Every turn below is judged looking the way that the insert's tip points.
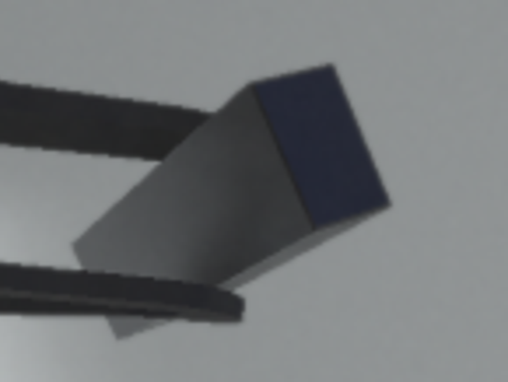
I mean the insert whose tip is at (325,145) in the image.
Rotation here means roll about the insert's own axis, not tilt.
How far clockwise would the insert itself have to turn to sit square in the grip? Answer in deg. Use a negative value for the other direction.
-28
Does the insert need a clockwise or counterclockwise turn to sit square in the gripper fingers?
counterclockwise
